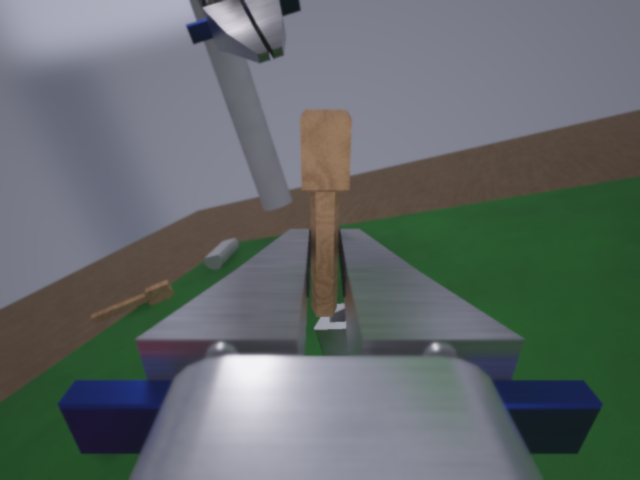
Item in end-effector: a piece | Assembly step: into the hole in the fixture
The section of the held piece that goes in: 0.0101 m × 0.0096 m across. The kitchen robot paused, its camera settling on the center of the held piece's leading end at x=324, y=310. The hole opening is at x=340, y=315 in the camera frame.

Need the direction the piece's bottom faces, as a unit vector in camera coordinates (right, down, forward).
[0.00, 0.89, 0.45]

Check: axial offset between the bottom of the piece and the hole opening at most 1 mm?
no

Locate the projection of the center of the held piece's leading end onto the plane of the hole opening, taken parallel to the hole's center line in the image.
x=330, y=329

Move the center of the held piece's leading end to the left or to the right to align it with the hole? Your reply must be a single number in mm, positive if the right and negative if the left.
5.8

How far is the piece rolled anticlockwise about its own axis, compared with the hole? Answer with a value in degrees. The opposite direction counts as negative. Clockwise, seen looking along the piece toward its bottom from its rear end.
20.4

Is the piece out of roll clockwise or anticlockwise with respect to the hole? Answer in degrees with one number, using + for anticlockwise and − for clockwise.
20.4

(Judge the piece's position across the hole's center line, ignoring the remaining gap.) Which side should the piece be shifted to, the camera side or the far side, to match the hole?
The far side, 7.7 mm.

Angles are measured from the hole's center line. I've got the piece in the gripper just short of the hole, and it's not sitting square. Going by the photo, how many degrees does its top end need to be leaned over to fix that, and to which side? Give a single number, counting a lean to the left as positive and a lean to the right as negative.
15.3°

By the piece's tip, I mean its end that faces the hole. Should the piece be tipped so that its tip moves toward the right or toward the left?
Its tip should move toward the right.

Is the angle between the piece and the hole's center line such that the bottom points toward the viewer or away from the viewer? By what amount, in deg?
away, 10.9°

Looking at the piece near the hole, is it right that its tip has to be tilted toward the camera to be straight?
Yes
